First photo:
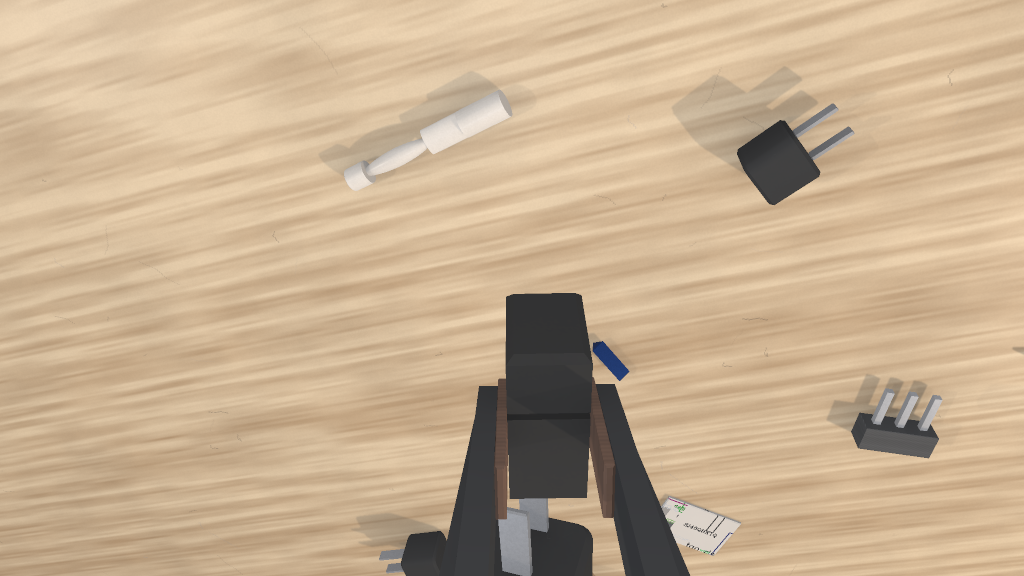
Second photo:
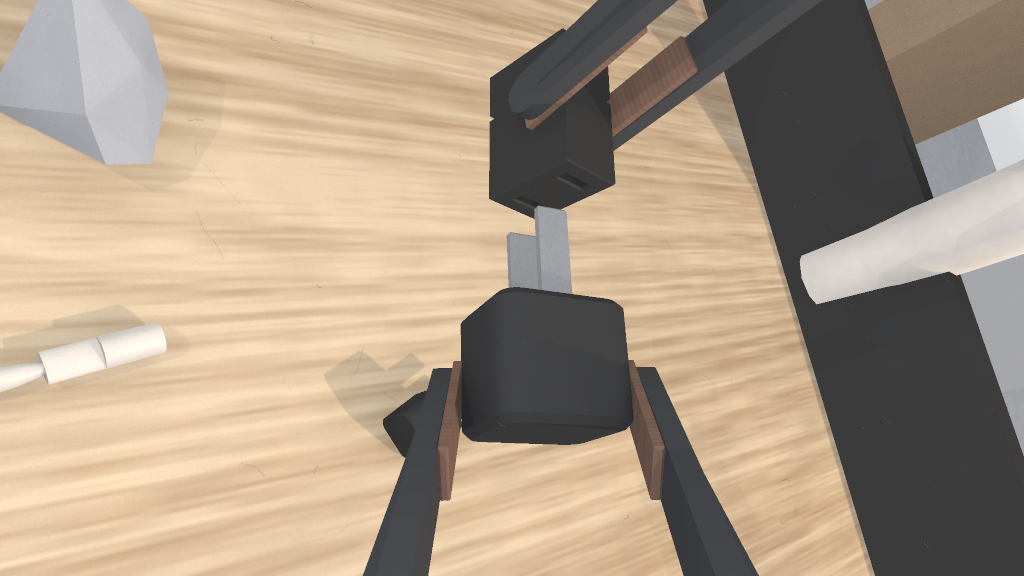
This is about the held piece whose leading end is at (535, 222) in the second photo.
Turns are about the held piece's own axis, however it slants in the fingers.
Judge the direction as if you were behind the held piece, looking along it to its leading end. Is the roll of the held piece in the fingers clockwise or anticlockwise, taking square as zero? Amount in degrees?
26° clockwise
